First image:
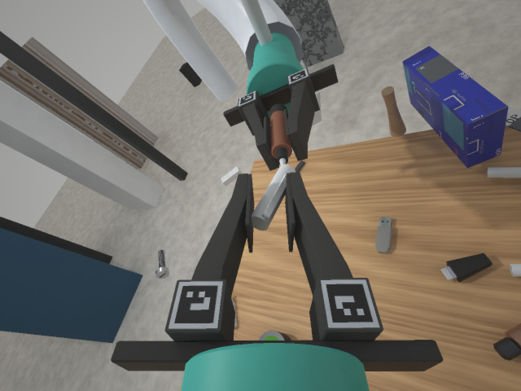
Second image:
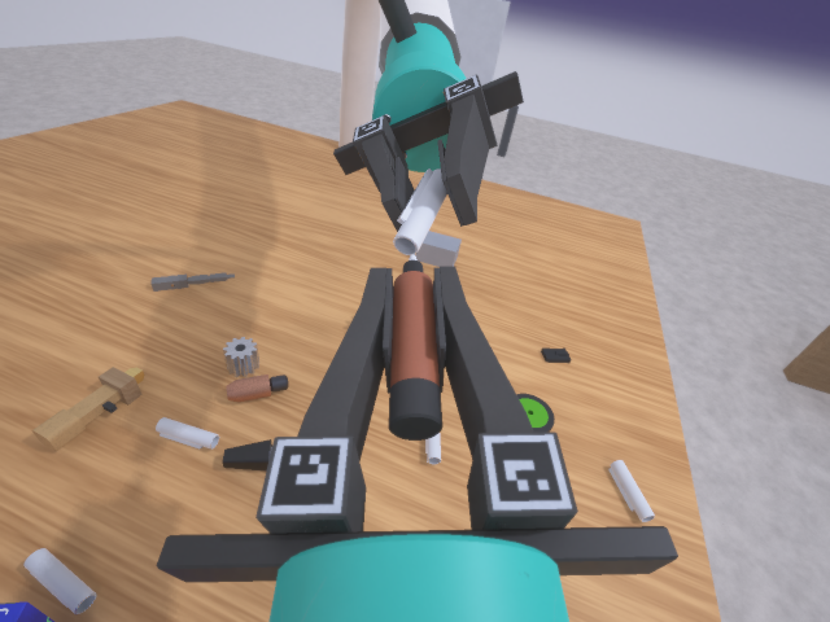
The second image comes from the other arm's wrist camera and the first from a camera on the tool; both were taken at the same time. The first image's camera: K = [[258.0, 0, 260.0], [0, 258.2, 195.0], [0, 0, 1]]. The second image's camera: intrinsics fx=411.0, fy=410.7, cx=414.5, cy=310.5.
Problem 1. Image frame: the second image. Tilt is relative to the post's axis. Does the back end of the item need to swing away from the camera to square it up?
Yes

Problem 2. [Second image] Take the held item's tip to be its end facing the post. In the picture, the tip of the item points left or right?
left

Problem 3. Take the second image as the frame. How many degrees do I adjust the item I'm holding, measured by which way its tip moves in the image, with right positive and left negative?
22°

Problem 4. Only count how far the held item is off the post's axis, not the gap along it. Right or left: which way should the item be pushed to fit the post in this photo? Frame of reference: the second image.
It should be pushed to the right.

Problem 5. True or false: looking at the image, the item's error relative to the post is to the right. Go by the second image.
False

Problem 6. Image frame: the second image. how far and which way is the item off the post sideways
3 mm left
